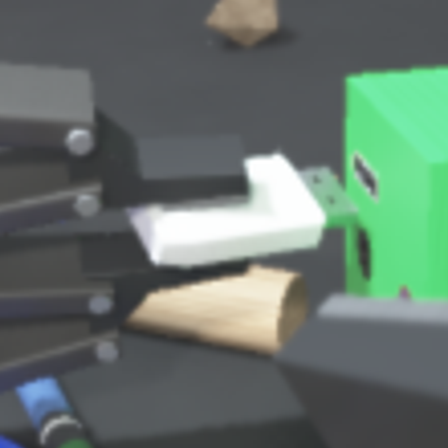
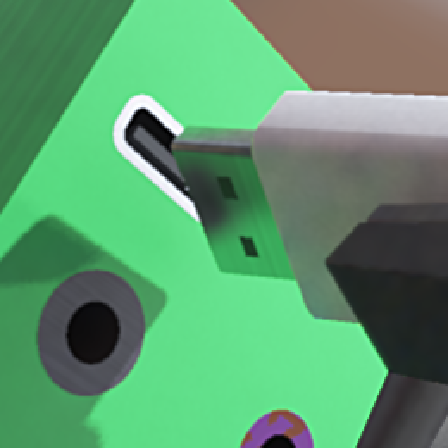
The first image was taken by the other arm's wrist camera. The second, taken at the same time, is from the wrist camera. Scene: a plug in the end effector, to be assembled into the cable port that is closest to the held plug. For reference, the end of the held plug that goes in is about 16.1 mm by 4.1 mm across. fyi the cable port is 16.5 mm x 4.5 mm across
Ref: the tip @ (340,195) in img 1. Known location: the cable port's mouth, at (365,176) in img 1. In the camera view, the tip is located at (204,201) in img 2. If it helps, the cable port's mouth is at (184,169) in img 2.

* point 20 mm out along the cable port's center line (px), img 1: (275,186)
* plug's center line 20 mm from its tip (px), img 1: (258,206)
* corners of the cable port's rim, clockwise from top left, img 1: (354,153), (377,180), (377,200), (354,171)
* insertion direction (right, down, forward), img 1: [0.92, -0.12, 0.36]
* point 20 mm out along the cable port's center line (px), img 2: (329,167)
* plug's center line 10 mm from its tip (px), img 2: (295,208)
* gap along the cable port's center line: 5.6 mm
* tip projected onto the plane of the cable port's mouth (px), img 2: (167,200)
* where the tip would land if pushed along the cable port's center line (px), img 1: (365,192)
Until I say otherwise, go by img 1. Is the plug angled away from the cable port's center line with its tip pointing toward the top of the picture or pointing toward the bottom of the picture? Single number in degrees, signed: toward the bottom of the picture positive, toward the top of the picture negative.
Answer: -1
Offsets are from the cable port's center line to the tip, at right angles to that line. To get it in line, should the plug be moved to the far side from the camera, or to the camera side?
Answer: To the camera side, 1.5 mm.
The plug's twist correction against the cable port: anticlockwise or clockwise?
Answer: The twist correction is anticlockwise.
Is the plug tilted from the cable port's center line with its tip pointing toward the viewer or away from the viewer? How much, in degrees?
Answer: 15° away
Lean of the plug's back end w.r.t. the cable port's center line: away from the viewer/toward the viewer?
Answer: toward
